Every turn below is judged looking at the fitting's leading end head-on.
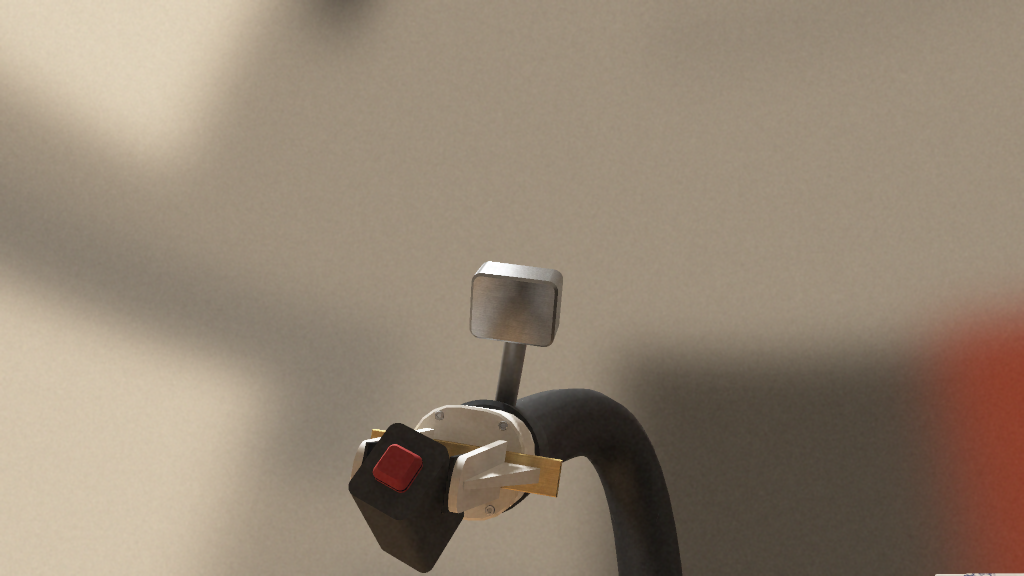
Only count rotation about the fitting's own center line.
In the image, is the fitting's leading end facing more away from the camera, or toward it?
toward
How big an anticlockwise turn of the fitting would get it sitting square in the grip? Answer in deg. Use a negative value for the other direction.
19
